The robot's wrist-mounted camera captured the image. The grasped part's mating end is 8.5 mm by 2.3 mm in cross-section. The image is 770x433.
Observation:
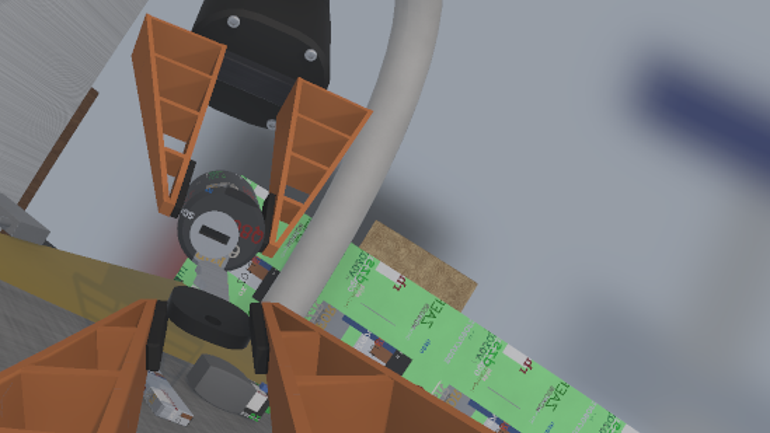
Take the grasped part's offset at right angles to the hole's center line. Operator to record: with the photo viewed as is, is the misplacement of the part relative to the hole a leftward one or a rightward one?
Leftward
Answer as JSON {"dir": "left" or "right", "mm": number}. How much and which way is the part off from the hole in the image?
{"dir": "left", "mm": 1}
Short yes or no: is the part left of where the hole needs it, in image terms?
Yes
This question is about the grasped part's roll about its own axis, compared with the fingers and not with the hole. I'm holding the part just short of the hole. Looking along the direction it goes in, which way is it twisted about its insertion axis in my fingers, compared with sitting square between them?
Clockwise
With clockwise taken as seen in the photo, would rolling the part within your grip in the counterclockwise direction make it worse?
No
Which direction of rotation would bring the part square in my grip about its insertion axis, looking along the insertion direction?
Counterclockwise
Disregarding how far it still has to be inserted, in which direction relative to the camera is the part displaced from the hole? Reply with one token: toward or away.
away
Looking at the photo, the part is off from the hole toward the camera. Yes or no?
No
